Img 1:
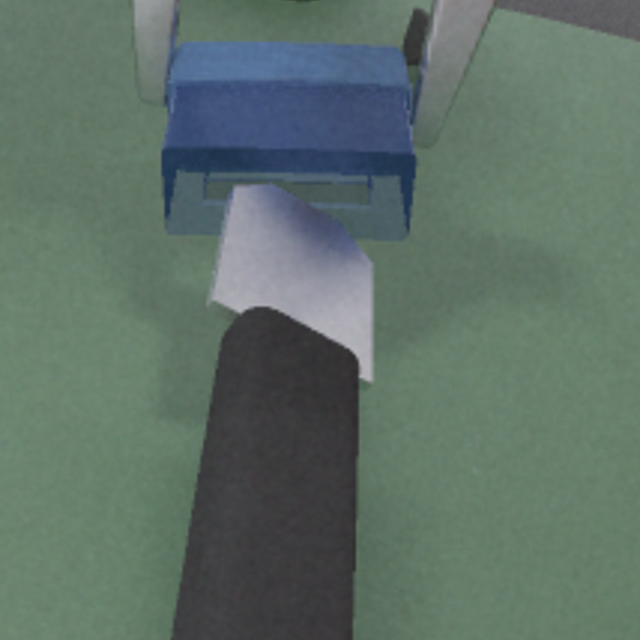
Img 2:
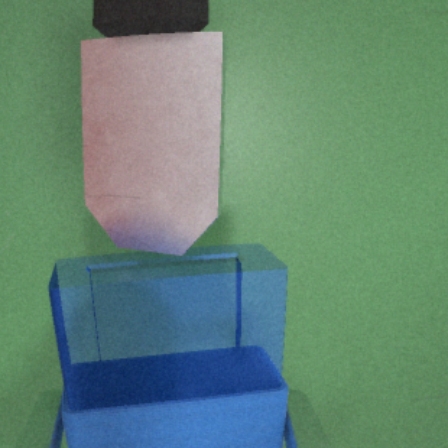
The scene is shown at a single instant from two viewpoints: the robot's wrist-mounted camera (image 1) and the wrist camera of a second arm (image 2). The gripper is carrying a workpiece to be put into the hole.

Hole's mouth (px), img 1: [288, 194]
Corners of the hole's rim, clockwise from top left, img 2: [89, 266], [236, 253], [241, 259], [89, 272]
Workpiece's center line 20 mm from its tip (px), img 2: [149, 141]
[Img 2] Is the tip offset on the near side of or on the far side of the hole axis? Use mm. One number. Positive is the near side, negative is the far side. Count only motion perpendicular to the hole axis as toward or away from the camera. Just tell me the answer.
-0.2
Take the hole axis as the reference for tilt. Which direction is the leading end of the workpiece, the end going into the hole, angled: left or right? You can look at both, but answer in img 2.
left
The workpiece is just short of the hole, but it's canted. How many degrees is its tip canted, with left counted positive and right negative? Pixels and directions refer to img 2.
+3°
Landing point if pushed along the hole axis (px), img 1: [304, 196]
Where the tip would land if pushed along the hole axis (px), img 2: [150, 262]
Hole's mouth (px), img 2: [165, 262]
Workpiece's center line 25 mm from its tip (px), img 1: [296, 289]
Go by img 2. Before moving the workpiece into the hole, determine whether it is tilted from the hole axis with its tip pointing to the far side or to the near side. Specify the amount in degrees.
1° to the far side
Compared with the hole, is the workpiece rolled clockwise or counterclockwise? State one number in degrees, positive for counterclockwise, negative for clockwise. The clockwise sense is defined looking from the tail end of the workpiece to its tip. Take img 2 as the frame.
-31
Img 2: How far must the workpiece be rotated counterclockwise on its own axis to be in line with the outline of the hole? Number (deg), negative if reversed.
31
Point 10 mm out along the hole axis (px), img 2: [162, 209]
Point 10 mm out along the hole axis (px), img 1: [287, 226]
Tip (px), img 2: [149, 250]
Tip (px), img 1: [304, 204]
